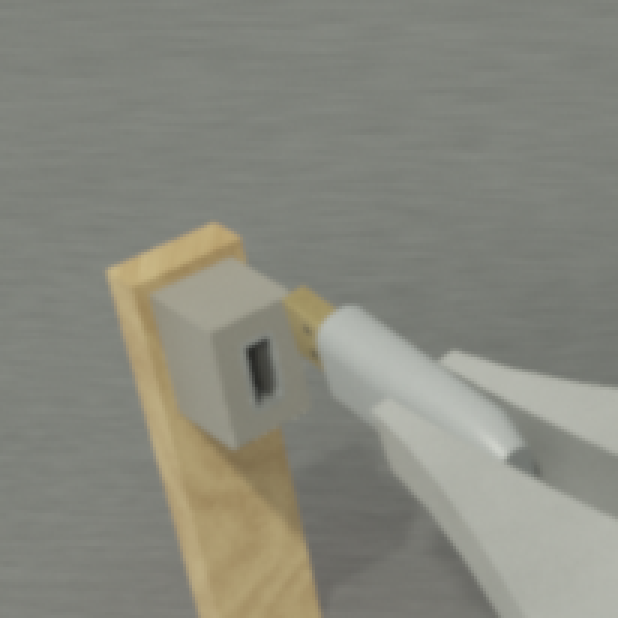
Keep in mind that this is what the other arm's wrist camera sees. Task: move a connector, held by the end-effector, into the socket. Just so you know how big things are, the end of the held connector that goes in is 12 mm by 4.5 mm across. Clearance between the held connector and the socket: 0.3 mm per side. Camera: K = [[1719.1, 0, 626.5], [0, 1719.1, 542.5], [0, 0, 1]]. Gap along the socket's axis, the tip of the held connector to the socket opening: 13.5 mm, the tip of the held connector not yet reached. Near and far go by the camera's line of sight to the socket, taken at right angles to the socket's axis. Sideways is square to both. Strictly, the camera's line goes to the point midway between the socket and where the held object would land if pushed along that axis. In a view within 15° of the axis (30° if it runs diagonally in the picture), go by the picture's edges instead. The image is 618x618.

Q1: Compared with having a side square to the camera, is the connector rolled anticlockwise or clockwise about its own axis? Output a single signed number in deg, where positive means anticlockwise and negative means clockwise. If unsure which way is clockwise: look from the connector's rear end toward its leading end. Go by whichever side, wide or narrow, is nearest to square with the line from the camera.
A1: -27

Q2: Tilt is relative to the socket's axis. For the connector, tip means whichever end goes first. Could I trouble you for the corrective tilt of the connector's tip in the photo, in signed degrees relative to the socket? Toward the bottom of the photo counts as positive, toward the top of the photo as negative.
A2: +4°

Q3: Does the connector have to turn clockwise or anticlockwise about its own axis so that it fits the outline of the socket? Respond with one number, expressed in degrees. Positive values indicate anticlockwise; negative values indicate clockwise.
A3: -9

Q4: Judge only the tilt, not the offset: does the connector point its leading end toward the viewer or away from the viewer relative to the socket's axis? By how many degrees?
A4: toward, 5°

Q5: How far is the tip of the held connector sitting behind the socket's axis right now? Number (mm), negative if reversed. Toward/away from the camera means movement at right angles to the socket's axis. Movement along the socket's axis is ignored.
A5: -11

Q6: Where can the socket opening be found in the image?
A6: [262, 372]

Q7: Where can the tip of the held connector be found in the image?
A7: [300, 318]

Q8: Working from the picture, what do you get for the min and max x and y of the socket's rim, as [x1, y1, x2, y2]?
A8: [243, 335, 280, 408]

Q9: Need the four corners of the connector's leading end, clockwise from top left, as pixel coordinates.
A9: [280, 298], [303, 283], [319, 338], [297, 353]

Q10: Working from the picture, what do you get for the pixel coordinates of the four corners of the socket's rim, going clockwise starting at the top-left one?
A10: [243, 347], [268, 335], [280, 396], [257, 408]

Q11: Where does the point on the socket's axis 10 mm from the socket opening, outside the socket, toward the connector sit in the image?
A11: [296, 394]

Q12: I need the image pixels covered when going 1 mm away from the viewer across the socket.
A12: 4.4

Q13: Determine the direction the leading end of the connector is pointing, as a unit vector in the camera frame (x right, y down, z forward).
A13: [-0.70, -0.51, 0.50]

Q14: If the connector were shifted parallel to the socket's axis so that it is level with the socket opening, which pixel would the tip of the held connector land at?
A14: [252, 290]

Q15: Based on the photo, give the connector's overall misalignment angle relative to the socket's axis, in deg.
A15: 6°
